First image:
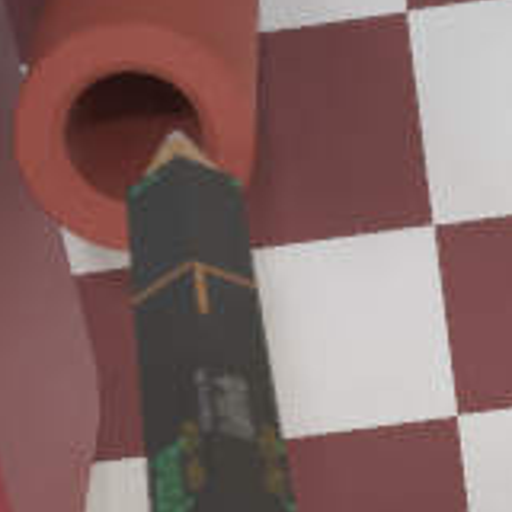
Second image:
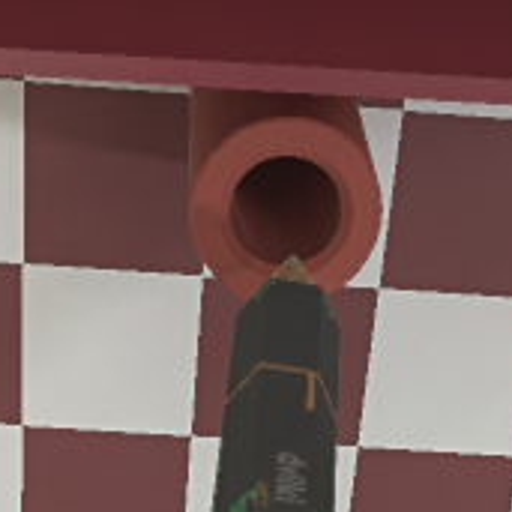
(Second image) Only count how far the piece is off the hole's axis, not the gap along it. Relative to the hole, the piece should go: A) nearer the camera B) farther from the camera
A

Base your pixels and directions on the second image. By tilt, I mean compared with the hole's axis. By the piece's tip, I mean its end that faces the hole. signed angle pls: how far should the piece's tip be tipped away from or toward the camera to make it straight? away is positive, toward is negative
+4°

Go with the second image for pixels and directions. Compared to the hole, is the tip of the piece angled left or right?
Right.

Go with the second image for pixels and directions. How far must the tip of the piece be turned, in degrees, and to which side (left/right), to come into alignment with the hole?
5 degrees, left

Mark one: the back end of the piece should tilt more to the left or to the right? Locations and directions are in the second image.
right
